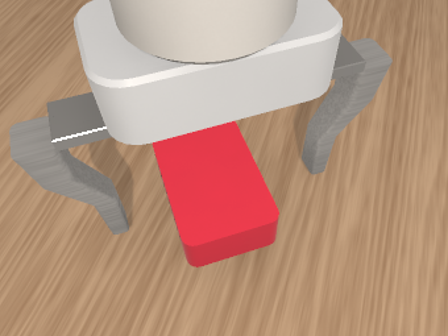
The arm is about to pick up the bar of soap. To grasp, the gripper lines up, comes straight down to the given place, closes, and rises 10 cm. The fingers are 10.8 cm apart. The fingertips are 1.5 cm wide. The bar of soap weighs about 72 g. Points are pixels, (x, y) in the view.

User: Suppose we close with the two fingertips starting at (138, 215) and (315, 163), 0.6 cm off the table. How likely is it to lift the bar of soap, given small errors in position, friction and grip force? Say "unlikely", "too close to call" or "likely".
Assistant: too close to call
